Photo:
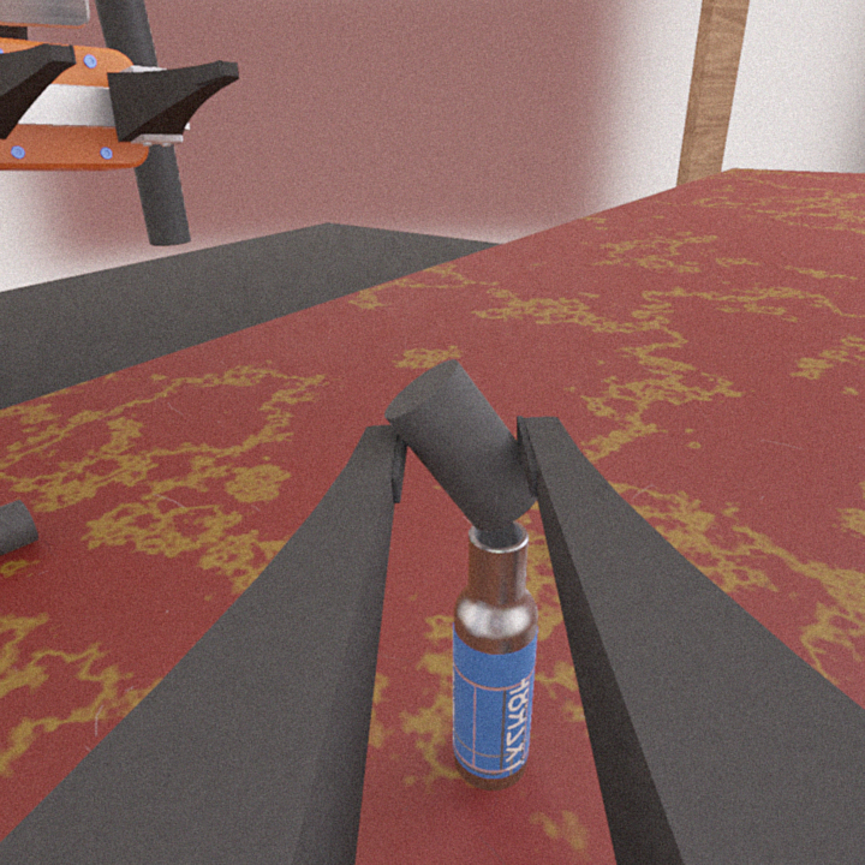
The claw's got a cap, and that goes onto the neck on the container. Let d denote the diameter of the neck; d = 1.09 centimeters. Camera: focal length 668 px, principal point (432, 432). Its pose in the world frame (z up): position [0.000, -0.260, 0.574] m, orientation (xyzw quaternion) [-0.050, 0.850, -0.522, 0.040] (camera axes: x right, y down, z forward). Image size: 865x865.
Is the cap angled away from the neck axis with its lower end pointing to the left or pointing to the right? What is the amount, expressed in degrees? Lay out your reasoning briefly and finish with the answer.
Lower end at (508, 501)
20 mm back along its center line: (441, 414)
If it were straight, that would be at (513, 395)
The difference has a component of 71.6 px to the left
At about 6.16 px/mm, that's 71.6 / 6.16 = 11.6 mm
Its rear end leans asin(11.6 / 20) = 35° that way, so its lower end points to the right
Answer: right, 35 degrees
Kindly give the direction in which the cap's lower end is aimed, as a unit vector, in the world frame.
[-0.58, -0.02, -0.81]
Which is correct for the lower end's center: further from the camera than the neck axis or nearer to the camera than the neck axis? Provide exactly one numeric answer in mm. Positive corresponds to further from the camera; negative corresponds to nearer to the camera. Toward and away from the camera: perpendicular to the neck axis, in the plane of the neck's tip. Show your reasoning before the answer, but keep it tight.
Lower end at (508, 501), neck at (498, 533)
Gap along the axis ≈ 8.3 mm
Pushed straight on, it lands at (506, 540)
Its miss has a component of 6.6 px nearer to the camera
Scale that way ≈ 3.25 px/mm
Offset = 6.6 / 3.25 = 2.0 mm
Answer: -2.0
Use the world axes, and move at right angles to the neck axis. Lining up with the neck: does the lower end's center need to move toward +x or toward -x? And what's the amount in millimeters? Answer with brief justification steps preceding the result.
Move to the right ≈ -1.6 mm, along [-1.00, -0.01, 0.00]
Move further from the camera ≈ 2.0 mm, along [0.01, -1.00, 0.00]
x: -1.6 × -1.0 + 2.0 × 0.01 = 1.6 mm
Answer: +x, 1.6 mm
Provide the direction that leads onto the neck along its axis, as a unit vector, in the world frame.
[0.00, 0.00, -1.00]
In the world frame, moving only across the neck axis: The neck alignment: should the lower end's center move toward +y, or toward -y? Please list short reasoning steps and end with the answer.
Move to the right ≈ -1.6 mm, along [-1.00, -0.01, 0.00]
Move further from the camera ≈ 2.0 mm, along [0.01, -1.00, 0.00]
y: -1.6 × -0.01 + 2.0 × -1.0 = -2.0 mm
Answer: -y
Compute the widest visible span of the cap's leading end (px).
85 px
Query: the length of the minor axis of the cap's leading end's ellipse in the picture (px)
39 px
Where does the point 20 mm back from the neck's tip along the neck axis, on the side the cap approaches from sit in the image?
(501, 435)
